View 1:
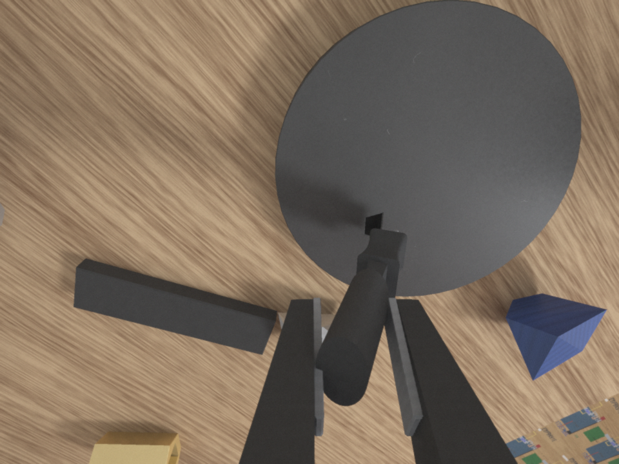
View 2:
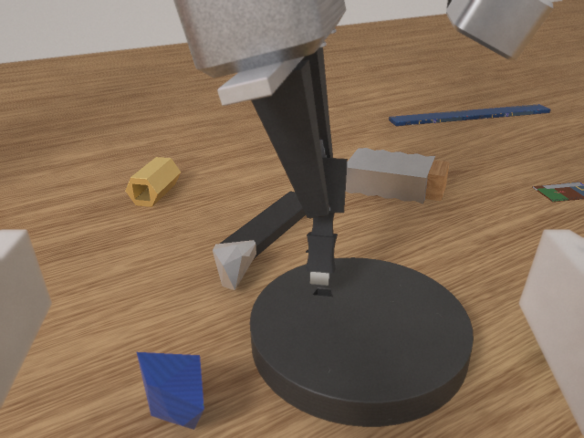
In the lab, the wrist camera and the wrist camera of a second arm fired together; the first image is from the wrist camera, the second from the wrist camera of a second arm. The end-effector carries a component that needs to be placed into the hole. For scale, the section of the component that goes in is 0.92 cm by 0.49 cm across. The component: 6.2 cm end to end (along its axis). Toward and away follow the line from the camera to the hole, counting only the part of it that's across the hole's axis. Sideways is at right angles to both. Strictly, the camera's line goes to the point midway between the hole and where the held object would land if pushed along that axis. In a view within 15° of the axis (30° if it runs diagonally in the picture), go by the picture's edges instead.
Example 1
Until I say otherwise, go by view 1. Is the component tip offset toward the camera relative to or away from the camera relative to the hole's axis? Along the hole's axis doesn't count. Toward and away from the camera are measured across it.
Away
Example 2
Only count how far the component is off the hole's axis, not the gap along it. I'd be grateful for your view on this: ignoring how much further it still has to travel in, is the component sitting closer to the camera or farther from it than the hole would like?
farther
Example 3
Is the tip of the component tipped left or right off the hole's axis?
Right
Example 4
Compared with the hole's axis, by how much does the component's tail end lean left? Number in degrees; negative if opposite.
+19
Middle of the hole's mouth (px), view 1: (373, 226)
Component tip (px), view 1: (390, 239)
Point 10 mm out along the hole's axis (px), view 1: (377, 238)
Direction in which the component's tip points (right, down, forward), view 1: [0.35, -0.43, 0.83]
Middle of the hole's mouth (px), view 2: (323, 291)
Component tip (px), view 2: (319, 283)
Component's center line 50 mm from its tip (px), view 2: (325, 183)
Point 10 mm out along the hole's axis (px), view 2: (323, 275)
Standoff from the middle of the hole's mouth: 8.4 mm
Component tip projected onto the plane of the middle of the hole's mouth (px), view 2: (319, 297)
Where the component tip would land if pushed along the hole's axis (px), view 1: (385, 229)
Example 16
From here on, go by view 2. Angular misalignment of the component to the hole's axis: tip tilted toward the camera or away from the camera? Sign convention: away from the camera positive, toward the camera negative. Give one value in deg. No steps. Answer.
-21
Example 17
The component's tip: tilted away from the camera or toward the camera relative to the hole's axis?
Toward
